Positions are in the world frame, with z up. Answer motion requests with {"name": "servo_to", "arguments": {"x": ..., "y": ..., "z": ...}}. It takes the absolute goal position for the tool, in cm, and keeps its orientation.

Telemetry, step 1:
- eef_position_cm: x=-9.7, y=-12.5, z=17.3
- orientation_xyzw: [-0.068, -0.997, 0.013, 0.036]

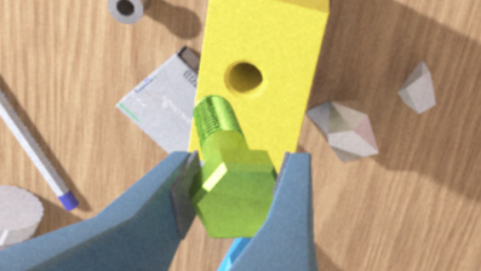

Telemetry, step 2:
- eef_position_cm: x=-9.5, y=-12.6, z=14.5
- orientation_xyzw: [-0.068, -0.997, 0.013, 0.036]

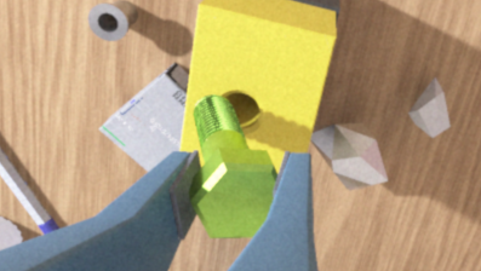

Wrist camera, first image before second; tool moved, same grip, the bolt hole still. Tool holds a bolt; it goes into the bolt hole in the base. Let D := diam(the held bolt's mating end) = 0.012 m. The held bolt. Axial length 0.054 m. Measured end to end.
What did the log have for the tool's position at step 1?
x=-9.7, y=-12.5, z=17.3

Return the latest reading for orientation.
[-0.068, -0.997, 0.013, 0.036]
